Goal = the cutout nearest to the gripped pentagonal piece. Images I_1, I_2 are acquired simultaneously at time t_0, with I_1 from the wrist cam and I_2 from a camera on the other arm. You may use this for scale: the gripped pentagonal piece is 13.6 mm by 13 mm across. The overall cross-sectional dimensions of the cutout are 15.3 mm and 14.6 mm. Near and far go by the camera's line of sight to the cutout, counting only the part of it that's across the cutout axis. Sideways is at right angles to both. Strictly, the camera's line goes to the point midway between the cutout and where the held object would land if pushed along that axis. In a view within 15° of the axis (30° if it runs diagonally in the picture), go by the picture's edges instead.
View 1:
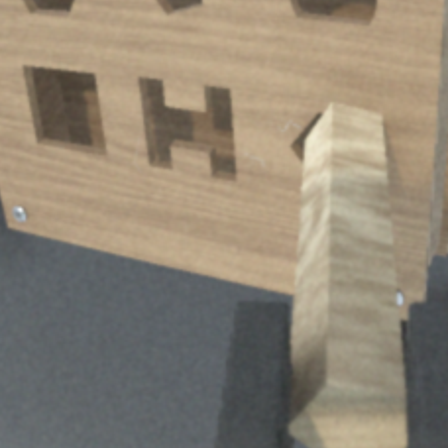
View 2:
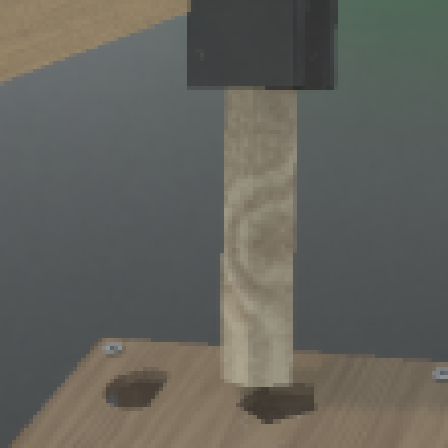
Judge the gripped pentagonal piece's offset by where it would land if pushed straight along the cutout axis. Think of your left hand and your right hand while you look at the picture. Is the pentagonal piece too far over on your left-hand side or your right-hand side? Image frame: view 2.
It's too far over on the left-hand side.

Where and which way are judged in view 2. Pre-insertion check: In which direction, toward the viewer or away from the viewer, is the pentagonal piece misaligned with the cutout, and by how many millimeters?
Away from the viewer, 5 mm

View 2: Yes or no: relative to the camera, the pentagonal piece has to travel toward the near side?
Yes

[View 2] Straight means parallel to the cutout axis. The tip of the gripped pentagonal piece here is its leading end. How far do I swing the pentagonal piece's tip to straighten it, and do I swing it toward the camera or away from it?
17.3°, away from the camera

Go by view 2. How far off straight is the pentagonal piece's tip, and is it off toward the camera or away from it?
17.3°, toward the camera

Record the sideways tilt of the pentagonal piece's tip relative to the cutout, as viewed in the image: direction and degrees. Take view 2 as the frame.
Left, 7.8°

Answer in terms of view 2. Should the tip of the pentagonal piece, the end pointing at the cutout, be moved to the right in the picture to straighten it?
Yes

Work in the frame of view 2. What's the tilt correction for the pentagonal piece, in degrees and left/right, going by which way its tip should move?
7.8° right
